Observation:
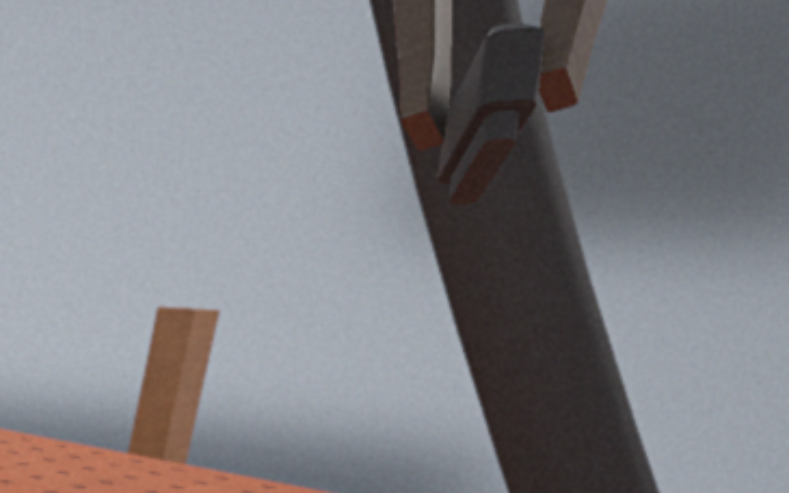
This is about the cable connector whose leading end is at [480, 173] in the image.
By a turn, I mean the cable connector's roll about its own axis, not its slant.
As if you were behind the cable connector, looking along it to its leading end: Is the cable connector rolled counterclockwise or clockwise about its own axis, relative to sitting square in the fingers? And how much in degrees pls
28 deg counterclockwise
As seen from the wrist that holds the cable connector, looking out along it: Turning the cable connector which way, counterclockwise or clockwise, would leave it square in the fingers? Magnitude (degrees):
28 deg clockwise
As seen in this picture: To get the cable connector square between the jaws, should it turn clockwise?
no
